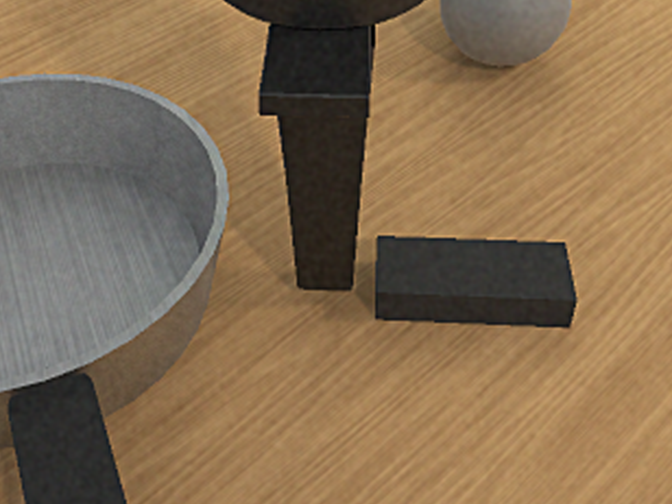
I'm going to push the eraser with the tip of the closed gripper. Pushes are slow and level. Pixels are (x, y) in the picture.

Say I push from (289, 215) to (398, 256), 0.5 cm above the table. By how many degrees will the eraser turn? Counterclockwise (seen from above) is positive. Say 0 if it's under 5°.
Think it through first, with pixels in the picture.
In the picture, it goes mostly right.
The center of mass is at (471, 280). Projected to the push's height, it's at (470, 284).
The push's line passes through the center of mass.
Pushing right, through the center of mass, slides it with almost no turn.
Answer: 0
